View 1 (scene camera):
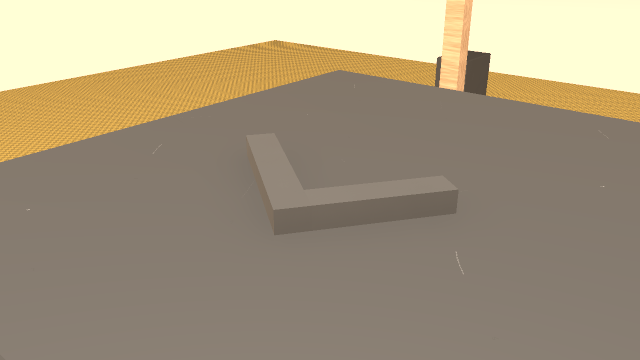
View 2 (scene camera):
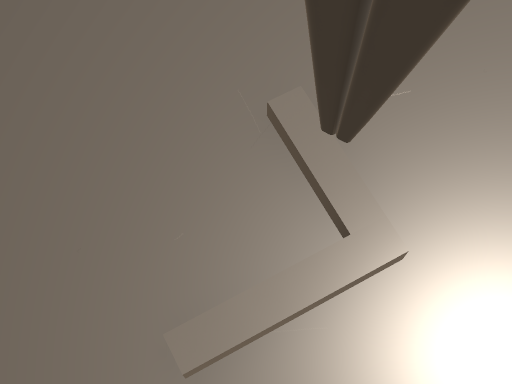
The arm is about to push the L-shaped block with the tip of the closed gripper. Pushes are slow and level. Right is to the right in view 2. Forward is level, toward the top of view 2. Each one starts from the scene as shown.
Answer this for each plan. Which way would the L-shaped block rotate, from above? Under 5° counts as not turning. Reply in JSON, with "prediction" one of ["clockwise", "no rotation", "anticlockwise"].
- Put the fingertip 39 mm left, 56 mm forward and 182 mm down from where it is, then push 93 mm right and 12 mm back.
{"prediction": "clockwise"}
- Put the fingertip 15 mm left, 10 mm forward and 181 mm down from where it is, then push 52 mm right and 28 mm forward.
{"prediction": "no rotation"}
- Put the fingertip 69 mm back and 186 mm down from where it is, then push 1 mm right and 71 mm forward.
{"prediction": "no rotation"}
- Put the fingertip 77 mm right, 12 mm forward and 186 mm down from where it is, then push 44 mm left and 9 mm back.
{"prediction": "clockwise"}
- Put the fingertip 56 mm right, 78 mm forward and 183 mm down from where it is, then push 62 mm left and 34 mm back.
{"prediction": "anticlockwise"}
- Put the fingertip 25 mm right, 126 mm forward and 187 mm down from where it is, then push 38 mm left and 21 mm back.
{"prediction": "anticlockwise"}
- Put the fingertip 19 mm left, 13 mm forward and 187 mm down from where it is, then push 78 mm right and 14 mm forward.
{"prediction": "no rotation"}
